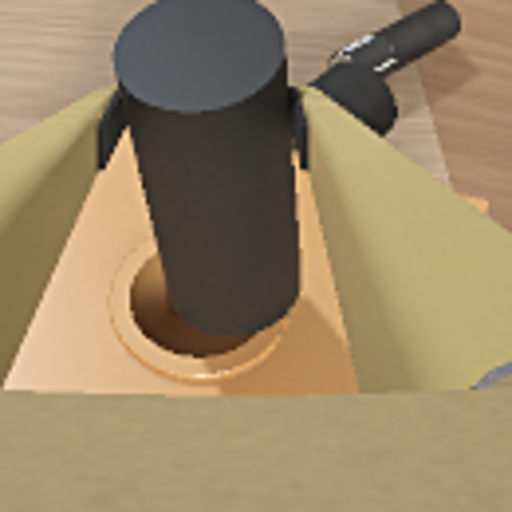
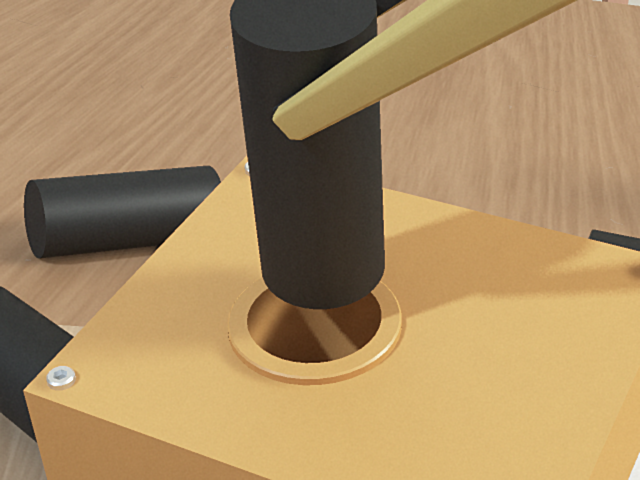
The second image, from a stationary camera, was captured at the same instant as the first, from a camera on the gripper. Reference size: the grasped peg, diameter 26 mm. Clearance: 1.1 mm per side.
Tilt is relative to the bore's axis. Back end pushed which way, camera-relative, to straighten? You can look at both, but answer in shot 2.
Away from the camera.
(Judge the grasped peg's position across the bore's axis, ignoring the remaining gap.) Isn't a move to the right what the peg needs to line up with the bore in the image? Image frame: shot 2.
No
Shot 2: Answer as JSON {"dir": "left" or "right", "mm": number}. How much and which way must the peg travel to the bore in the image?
{"dir": "left", "mm": 2.6}
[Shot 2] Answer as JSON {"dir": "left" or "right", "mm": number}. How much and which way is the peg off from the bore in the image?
{"dir": "right", "mm": 2.6}
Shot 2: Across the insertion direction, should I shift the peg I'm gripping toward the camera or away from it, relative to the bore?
I should shift it toward the camera.
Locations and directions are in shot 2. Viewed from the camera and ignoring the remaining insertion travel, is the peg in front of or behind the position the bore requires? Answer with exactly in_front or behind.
behind
